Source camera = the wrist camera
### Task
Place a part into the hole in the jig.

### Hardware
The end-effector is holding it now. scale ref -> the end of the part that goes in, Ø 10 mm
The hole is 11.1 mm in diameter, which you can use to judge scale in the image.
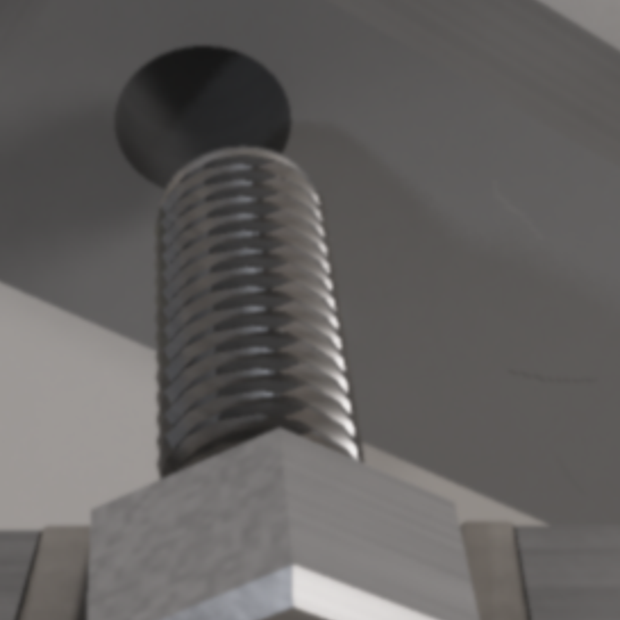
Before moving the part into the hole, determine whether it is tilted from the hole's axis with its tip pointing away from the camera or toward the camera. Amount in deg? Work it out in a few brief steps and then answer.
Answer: Tip at [240, 214]
30 mm back along its center line: [273, 607]
If it were straight, that would be at [273, 607]
The difference has a component of 0.0 px toward the camera
At about 15.38 px/mm, that's 0.0 / 15.38 = 0.0 mm
Its rear end leans asin(0.0 / 30) = 0° that way
=> 0°
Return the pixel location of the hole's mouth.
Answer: [203, 123]
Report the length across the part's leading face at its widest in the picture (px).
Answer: 165 px
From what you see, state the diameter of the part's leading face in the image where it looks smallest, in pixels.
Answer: 134 px
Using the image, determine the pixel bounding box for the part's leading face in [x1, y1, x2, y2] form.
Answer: [158, 144, 322, 279]
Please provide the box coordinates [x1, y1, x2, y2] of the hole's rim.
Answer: [115, 45, 291, 195]
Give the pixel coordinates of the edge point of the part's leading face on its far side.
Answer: [244, 279]
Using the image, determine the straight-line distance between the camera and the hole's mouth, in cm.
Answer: 10.3 cm
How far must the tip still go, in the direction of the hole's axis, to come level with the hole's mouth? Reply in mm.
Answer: 10.0 mm
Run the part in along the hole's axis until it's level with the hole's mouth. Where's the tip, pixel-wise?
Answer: [233, 123]
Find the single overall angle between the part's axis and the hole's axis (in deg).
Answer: 0°
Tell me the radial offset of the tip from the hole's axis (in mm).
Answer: 1.9 mm
